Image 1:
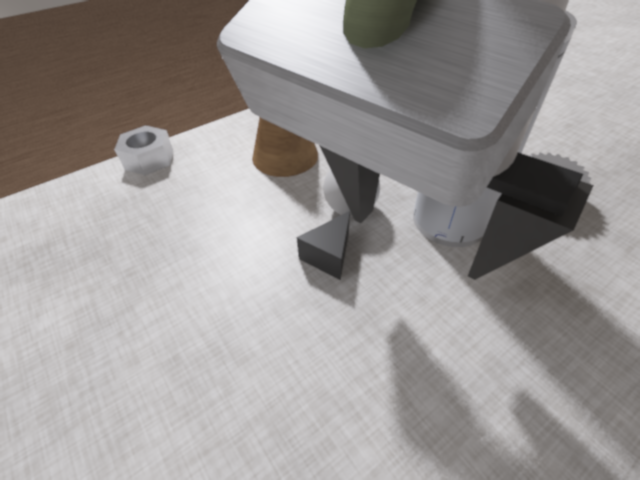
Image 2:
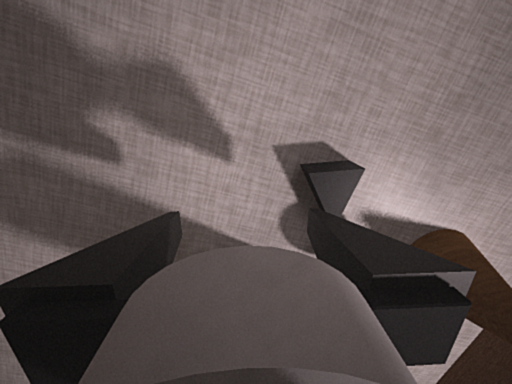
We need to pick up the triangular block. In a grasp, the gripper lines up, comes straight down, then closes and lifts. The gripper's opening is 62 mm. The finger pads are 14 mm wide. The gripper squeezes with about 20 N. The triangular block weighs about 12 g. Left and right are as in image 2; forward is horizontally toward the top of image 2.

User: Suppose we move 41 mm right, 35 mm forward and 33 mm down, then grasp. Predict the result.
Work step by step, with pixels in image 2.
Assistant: Open fingertips: [261, 139] and [367, 139]
Their height above the table: 12 mm
Way in: clear.
Between the pads: nothing. They close 8 mm to the side of it.
Answer: The fingers miss it, and close on air.

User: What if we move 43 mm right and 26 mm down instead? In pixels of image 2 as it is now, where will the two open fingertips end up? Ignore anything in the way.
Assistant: [265, 200] and [366, 198]

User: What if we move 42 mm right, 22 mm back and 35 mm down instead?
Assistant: [261, 225] and [352, 223]
